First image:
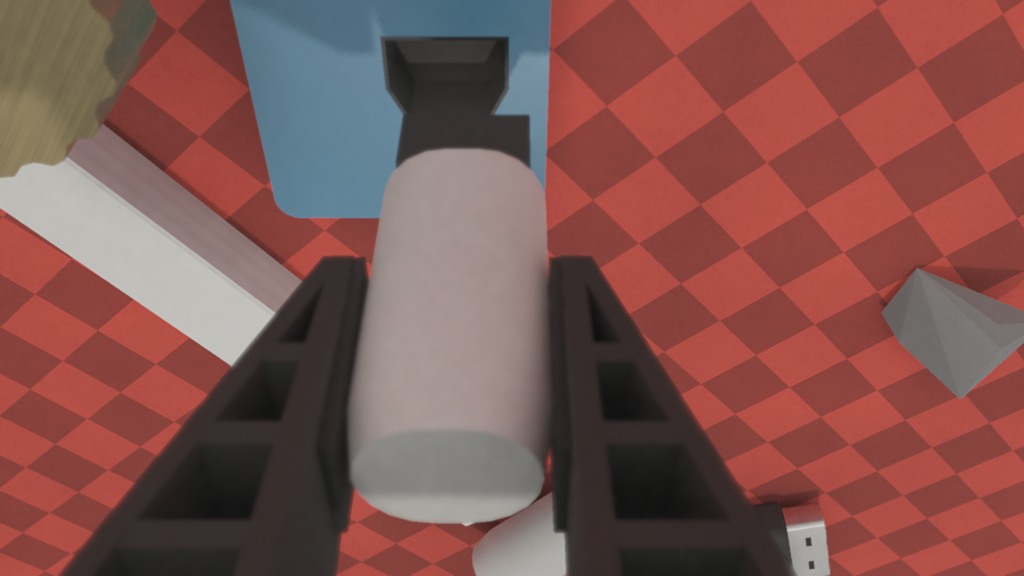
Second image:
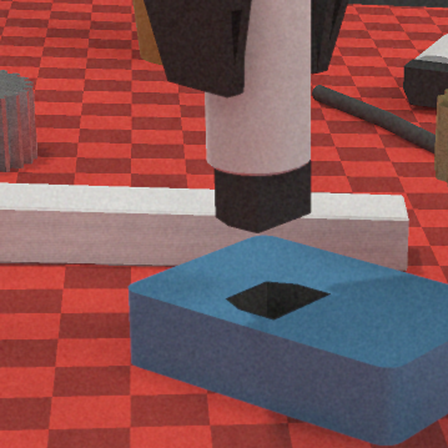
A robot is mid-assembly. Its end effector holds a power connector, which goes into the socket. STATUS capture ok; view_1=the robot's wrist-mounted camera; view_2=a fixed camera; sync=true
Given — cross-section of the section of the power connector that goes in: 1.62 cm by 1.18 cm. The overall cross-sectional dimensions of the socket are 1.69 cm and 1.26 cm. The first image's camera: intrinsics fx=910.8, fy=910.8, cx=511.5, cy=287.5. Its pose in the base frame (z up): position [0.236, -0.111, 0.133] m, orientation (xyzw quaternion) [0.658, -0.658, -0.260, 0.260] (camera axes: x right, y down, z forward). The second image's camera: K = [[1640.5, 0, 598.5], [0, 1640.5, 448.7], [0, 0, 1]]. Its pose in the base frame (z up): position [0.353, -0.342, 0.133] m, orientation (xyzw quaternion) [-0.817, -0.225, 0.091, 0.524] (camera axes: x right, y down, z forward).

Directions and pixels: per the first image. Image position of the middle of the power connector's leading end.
[468, 151]
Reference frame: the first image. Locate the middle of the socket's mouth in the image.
[446, 80]
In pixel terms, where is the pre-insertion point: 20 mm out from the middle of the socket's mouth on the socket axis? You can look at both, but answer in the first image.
[438, 159]
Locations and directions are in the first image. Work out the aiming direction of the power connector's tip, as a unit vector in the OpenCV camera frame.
[0.00, -0.69, 0.72]
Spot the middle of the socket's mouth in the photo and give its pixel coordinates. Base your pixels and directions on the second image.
[274, 298]
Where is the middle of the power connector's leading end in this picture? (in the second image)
[259, 217]
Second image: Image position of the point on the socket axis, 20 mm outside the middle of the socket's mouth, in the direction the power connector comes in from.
[274, 199]
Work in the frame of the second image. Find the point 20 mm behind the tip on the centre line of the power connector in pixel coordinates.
[258, 112]
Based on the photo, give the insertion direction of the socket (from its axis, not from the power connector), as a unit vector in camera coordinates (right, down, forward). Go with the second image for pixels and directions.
[-0.09, 0.90, 0.43]
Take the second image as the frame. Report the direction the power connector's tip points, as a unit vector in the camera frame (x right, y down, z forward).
[-0.07, 0.90, 0.43]
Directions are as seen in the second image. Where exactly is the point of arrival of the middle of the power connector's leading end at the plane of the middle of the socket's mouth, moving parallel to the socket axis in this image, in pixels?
[260, 302]
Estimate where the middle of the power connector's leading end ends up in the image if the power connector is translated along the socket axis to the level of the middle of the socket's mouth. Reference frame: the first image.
[472, 83]
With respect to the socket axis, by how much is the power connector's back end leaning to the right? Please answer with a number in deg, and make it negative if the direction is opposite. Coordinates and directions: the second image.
-1
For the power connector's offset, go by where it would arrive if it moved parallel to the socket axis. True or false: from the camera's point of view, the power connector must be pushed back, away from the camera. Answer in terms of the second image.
True
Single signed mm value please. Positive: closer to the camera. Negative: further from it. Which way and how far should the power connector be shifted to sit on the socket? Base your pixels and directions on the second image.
-3
